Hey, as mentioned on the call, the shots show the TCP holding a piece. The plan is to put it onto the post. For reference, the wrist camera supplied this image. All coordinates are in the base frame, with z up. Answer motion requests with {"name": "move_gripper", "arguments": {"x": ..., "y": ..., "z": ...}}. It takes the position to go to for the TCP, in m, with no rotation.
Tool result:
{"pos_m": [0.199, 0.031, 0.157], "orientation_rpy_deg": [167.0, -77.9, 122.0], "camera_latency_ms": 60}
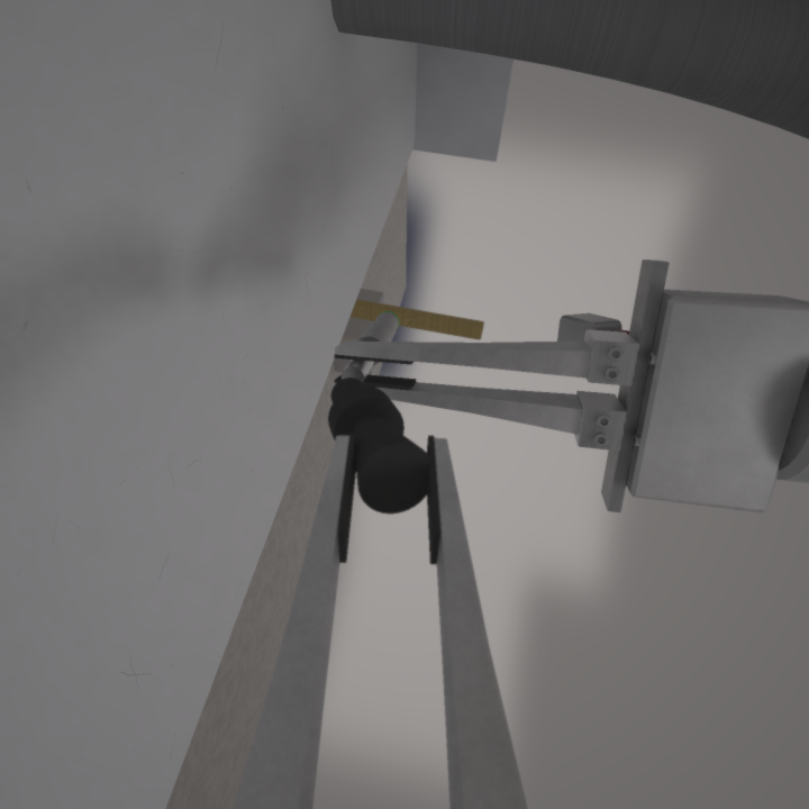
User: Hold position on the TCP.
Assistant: {"name": "move_gripper", "arguments": {"x": 0.199, "y": 0.031, "z": 0.157}}
